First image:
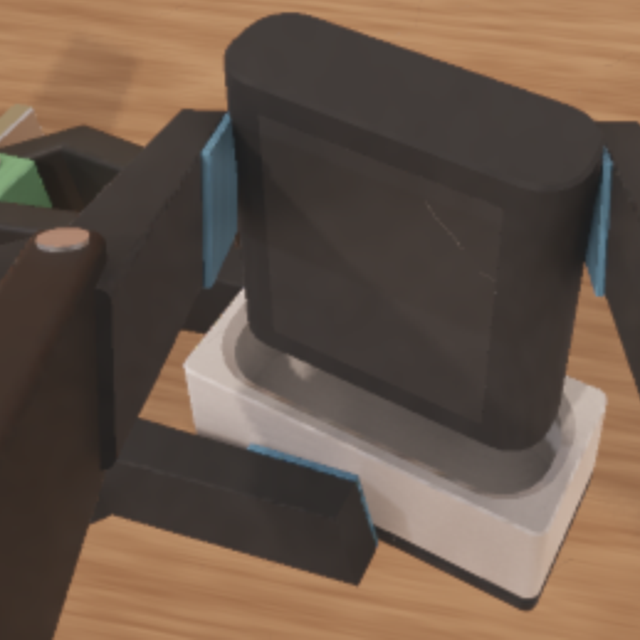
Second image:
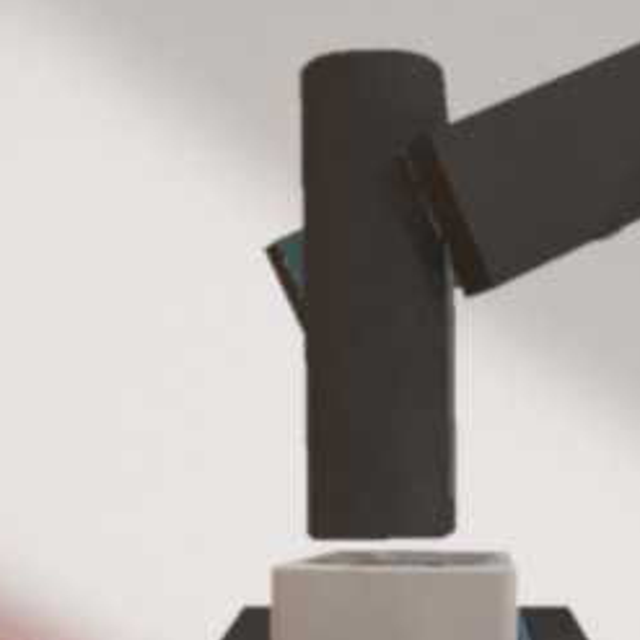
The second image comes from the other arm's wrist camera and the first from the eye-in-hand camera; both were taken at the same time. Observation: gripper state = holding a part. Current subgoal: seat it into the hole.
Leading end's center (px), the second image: (390, 536)
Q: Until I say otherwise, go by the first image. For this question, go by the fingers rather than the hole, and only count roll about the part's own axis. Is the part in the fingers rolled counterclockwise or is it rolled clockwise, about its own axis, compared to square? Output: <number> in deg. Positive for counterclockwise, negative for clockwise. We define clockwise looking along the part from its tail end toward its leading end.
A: -26
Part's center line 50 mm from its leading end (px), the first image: (407, 113)
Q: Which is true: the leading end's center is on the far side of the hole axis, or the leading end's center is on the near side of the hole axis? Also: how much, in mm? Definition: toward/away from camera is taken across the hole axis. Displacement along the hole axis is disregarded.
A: Far side, 2 mm
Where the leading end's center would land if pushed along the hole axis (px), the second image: (390, 556)
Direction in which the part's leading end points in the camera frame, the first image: [-0.05, 0.79, 0.61]
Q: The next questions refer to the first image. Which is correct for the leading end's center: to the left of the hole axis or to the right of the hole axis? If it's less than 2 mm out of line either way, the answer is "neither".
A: neither
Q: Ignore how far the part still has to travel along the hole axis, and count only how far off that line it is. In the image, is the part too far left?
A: No
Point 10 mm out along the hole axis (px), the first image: (394, 339)
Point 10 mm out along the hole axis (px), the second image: (411, 480)
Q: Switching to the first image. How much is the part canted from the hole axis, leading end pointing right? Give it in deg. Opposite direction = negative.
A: -1
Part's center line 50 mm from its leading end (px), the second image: (385, 150)
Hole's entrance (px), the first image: (394, 379)
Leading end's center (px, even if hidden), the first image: (400, 356)
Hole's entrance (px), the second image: (410, 556)
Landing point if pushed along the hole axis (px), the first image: (400, 366)
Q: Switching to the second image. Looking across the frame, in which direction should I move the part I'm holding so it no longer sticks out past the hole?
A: To the right.
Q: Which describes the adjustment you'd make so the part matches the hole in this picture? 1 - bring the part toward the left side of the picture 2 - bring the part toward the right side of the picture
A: 2
